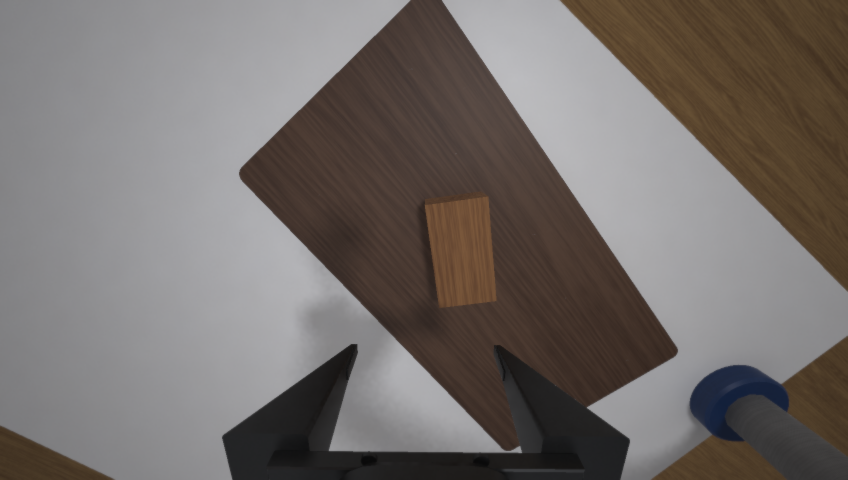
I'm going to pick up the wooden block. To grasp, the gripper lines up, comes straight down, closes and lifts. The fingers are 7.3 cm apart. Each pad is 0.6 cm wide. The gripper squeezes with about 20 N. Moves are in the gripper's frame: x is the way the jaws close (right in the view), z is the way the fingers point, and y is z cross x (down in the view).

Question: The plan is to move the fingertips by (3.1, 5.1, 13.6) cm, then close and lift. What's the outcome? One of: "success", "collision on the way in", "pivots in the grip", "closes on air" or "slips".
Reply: closes on air

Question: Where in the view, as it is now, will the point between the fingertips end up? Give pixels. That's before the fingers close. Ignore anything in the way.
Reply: (455, 307)

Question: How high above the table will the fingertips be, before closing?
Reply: 1.3 cm

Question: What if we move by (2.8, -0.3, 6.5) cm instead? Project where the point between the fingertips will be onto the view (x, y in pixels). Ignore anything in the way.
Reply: (462, 290)

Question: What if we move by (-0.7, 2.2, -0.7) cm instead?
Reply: (412, 392)

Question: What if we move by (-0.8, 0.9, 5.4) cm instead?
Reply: (415, 311)

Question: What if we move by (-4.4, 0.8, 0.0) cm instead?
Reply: (344, 360)

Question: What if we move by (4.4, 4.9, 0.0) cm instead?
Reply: (501, 421)

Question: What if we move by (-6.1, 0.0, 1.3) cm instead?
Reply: (321, 333)

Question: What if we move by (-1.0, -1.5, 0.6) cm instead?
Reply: (407, 318)

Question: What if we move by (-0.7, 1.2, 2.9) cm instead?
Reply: (413, 336)
